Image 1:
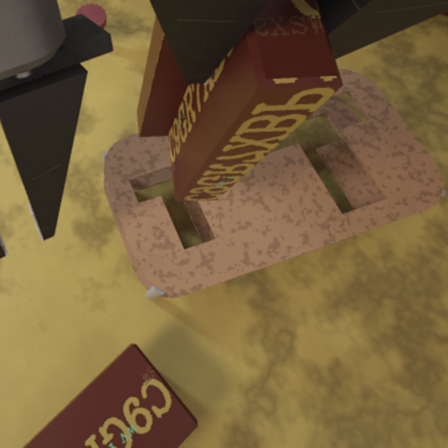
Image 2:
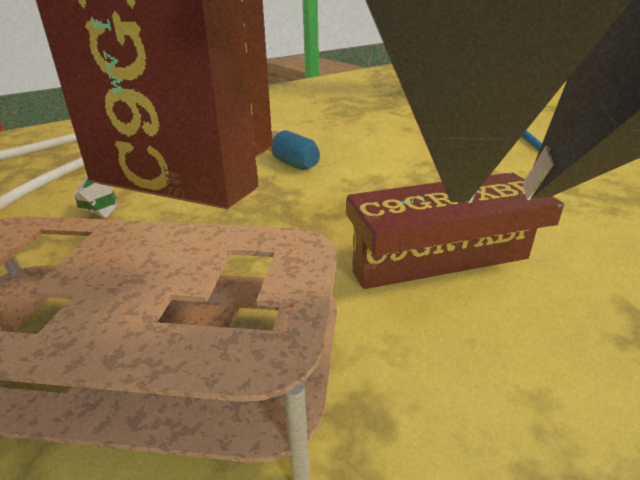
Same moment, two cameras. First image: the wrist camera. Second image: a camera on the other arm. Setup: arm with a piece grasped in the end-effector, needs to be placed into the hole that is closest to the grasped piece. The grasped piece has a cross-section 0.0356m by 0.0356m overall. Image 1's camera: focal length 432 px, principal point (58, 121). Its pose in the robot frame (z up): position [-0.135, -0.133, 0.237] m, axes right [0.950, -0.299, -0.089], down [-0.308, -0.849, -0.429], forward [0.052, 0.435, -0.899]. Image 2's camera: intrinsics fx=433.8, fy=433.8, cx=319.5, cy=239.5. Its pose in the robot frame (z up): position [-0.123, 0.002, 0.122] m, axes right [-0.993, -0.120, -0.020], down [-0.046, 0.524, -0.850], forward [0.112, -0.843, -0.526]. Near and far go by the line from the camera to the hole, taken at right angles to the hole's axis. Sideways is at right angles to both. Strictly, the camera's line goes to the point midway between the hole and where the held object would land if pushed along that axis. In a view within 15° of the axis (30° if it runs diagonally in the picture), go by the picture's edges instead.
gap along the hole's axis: 40.6 mm
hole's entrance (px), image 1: (182, 204)
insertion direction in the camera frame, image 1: [0.09, 0.43, 0.90]
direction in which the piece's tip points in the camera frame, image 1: [0.08, 0.40, 0.91]
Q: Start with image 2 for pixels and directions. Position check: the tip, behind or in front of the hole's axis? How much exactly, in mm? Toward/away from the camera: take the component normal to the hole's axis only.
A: in front, 8.6 mm
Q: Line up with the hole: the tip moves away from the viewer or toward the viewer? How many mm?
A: away, 8.6 mm
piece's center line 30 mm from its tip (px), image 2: (187, 25)
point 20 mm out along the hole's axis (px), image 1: (190, 191)
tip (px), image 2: (208, 169)
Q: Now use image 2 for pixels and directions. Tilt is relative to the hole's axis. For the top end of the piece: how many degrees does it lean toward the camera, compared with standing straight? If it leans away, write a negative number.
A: -2°
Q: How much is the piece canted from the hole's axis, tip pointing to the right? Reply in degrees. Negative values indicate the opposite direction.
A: -1
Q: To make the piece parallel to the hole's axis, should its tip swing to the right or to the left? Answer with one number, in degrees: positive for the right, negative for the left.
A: 1
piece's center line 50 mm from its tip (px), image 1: (225, 92)
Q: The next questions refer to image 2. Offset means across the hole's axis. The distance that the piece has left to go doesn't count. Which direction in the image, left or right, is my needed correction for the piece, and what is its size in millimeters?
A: Right, 2.6 mm
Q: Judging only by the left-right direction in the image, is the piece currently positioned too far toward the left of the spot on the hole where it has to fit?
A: Yes
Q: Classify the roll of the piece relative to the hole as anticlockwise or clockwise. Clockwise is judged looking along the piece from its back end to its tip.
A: clockwise
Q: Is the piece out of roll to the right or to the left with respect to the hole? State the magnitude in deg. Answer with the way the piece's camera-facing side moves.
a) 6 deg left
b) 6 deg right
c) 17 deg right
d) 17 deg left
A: d
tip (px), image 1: (188, 154)
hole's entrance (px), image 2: (237, 284)
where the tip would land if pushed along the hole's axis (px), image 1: (172, 186)
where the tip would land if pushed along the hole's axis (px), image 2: (231, 304)
